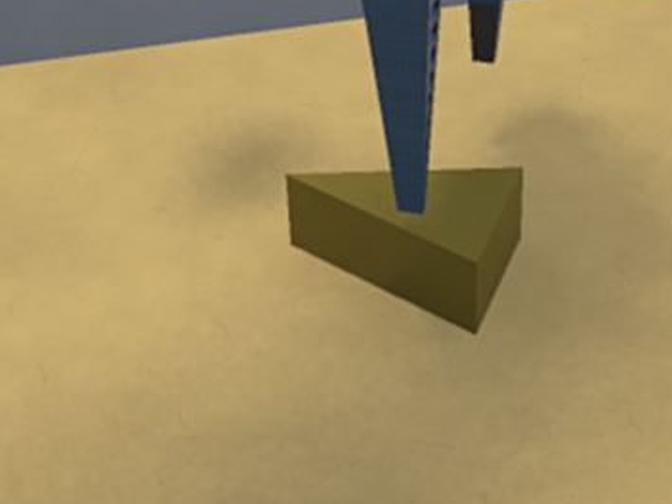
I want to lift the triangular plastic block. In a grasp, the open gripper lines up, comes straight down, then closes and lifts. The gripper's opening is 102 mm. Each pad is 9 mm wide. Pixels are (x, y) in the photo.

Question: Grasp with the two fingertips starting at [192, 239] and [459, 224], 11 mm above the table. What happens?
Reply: A finger hits the triangular plastic block on the way in.
